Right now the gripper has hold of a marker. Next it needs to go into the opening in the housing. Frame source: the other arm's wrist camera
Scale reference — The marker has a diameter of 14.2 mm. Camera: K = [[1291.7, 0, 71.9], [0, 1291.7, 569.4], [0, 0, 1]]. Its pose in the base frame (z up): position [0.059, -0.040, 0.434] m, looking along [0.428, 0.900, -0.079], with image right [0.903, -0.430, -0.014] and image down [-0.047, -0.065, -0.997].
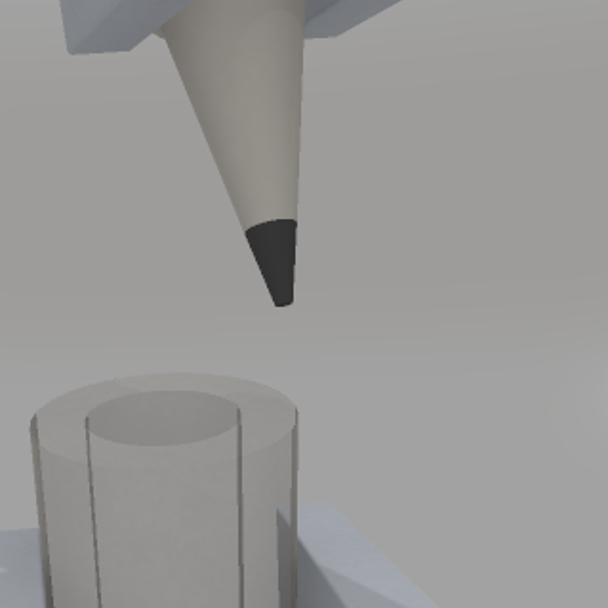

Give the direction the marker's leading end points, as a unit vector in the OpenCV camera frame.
[0.16, 0.99, -0.05]
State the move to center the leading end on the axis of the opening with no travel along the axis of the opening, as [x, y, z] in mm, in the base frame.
[-2.8, 15.9, 4.9]
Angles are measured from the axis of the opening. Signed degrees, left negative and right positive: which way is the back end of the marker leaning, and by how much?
-8.5°
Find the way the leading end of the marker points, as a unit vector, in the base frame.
[0.08, -0.18, -0.98]
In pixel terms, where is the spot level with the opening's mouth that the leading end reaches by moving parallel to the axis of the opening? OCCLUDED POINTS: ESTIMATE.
(283, 466)
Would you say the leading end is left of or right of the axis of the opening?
right
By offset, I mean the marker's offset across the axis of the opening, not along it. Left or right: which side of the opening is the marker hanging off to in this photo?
right
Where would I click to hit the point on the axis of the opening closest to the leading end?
(156, 269)
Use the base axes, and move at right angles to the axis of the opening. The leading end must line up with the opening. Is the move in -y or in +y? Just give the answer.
+y
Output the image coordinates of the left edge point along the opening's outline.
(85, 419)
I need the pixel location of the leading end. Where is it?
(284, 304)
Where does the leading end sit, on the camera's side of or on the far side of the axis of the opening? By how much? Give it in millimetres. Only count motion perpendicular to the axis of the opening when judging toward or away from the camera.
camera's side, 13 mm
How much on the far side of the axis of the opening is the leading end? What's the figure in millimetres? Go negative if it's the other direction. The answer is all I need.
-13
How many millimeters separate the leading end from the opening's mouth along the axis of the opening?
14 mm
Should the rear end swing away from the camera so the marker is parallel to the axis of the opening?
no
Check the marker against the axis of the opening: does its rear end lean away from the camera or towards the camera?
away
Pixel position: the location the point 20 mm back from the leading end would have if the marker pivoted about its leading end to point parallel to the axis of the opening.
(284, 36)
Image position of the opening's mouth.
(162, 416)
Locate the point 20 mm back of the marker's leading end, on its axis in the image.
(241, 63)
